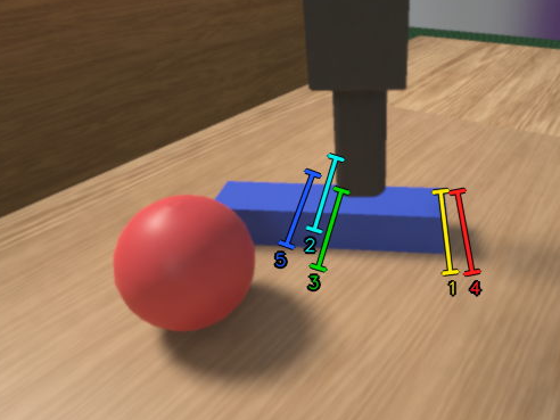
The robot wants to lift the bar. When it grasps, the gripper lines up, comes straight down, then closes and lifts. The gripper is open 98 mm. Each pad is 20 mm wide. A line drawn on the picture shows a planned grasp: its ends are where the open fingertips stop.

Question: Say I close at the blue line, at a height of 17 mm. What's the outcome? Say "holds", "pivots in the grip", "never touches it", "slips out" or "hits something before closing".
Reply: holds
